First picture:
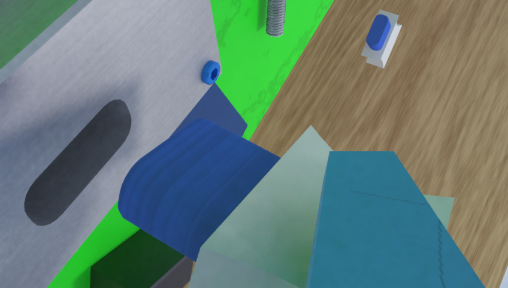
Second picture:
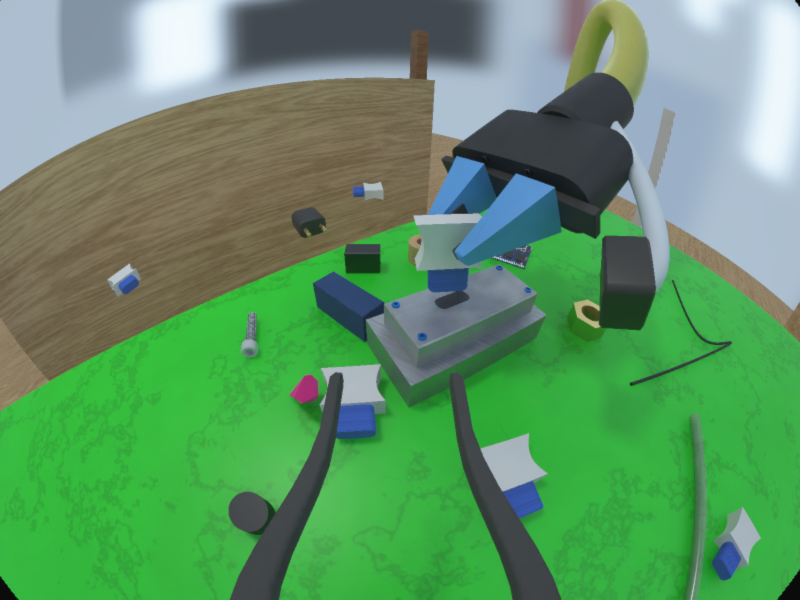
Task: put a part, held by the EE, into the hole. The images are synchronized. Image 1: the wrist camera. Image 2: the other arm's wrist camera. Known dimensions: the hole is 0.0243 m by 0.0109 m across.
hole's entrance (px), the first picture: (82, 160)
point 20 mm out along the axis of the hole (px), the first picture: (181, 212)
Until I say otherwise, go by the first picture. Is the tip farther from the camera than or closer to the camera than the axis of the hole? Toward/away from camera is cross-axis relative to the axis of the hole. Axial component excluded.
farther
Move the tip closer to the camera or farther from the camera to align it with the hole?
closer
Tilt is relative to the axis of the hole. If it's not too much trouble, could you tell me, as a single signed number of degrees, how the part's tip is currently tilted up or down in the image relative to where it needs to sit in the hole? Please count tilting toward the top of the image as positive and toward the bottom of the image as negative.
+3°
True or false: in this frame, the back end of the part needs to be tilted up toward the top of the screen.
True
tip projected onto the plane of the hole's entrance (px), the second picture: (444, 302)
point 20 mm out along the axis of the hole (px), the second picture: (456, 273)
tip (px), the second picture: (447, 287)
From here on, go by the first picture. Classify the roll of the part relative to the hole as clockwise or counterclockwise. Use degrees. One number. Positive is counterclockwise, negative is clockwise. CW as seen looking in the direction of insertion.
-27
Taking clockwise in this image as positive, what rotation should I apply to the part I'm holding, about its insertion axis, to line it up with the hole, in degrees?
-27°
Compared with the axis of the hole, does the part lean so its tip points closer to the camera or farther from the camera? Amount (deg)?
closer, 7°
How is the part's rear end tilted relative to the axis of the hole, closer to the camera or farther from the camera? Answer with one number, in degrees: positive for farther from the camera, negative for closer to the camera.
7
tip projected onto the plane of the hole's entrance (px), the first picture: (106, 133)
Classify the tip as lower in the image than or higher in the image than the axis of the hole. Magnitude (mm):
higher, 5.7 mm
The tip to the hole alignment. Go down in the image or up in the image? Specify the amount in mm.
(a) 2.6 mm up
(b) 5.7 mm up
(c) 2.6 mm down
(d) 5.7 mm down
d
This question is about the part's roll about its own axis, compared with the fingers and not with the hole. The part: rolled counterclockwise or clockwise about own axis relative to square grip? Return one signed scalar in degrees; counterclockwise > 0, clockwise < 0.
-27
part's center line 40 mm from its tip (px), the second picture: (449, 224)
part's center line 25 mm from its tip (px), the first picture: (300, 239)
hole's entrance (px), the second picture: (452, 299)
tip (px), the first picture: (163, 162)
